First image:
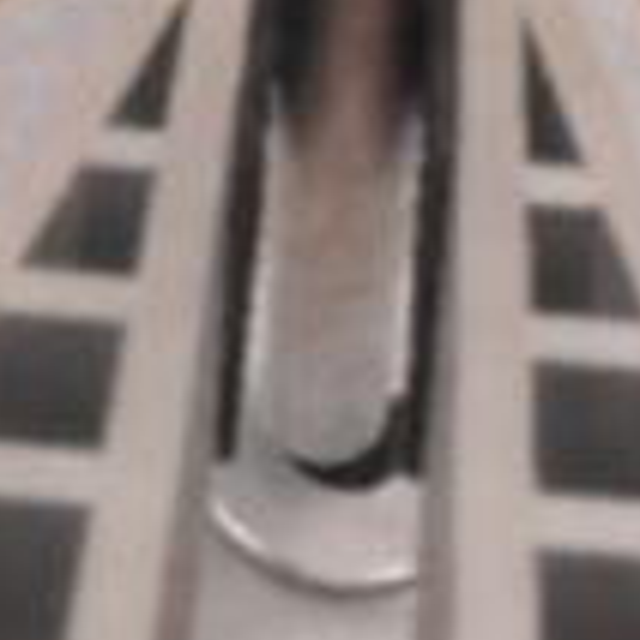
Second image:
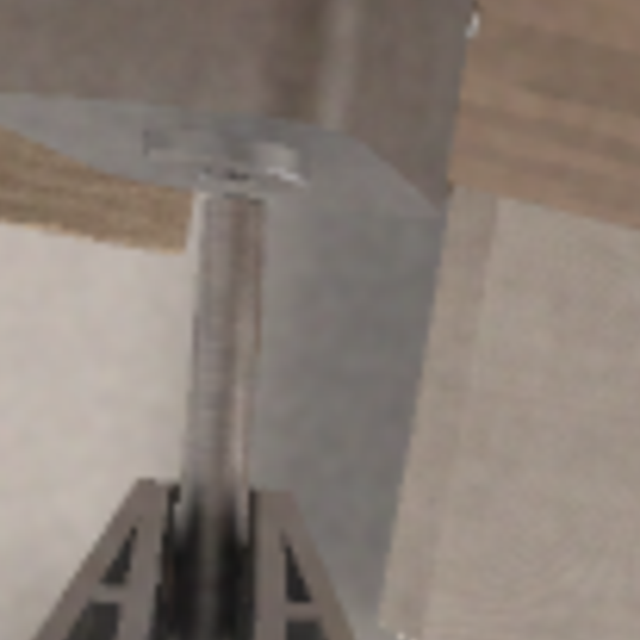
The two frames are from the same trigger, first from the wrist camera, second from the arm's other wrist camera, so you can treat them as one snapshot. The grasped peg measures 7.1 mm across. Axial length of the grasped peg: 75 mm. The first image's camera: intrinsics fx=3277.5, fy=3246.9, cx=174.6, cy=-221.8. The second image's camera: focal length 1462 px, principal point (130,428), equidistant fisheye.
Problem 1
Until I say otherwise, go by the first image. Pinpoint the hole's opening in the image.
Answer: (345,427)
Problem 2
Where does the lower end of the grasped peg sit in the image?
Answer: (323,406)
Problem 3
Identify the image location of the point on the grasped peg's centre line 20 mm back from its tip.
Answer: (336,237)
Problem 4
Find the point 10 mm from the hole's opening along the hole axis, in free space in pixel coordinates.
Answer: (370,350)
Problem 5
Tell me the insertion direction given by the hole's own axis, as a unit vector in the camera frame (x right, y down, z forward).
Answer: [-0.09, 0.58, 0.81]
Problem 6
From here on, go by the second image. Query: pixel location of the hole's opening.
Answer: (225,176)
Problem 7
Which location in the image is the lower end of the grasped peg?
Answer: (237,200)
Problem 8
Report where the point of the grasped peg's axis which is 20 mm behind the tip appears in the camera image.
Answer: (222,391)
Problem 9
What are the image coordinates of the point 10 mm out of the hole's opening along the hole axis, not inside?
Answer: (209,270)
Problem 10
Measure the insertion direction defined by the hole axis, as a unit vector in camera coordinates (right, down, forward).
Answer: [0.17, -0.98, -0.04]
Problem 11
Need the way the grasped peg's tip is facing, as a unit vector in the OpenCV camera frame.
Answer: [0.08, -1.00, -0.03]
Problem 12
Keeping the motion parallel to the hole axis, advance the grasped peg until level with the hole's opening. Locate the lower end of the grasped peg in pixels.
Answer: (240,178)
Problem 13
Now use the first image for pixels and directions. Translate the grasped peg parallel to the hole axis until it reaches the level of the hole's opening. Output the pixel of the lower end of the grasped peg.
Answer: (317,423)
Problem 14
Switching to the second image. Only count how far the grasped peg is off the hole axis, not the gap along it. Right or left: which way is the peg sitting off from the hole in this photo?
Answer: right
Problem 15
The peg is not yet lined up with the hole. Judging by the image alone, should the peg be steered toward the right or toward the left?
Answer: Toward the left
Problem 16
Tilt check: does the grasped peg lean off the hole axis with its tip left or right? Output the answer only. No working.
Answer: left
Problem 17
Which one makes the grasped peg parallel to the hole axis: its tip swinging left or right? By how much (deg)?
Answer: 5° right
